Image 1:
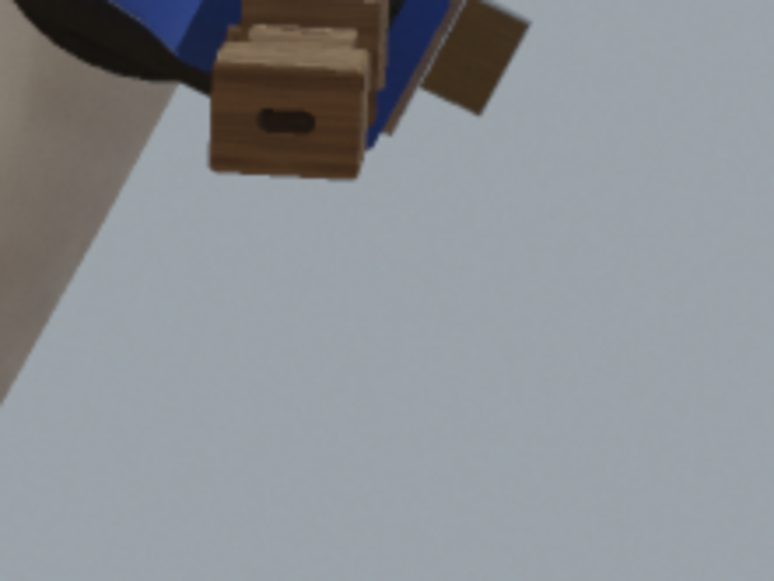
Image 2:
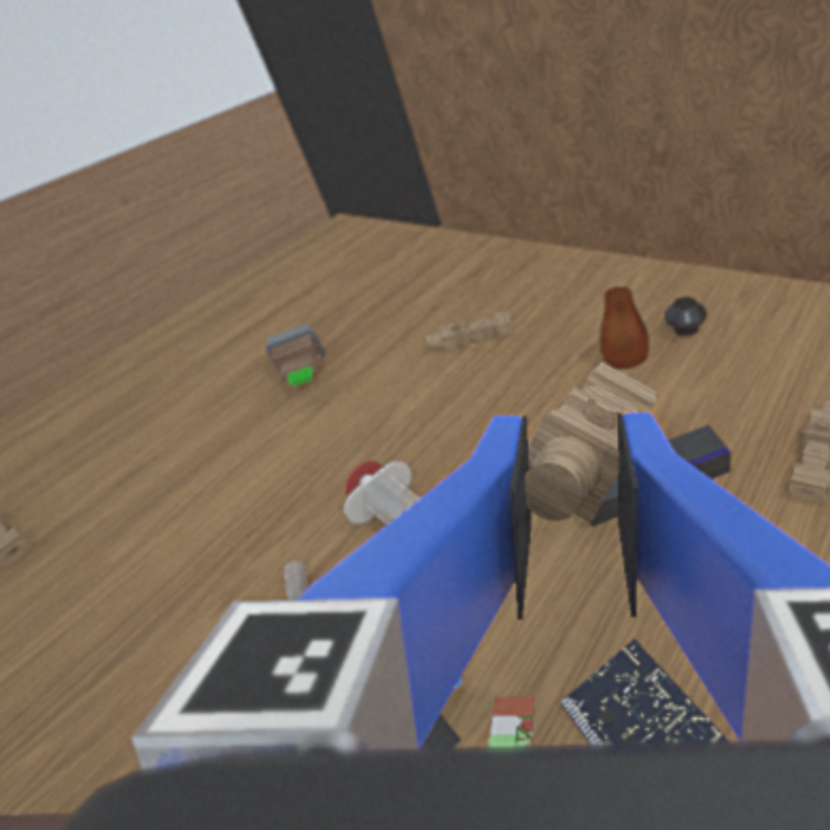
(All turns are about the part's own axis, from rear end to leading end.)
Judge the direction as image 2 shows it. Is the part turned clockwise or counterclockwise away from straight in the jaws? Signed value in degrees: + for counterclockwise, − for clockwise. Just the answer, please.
-27.2
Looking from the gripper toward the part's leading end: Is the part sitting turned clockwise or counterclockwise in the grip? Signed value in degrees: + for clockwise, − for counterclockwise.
27.2
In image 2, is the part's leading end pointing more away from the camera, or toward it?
Away
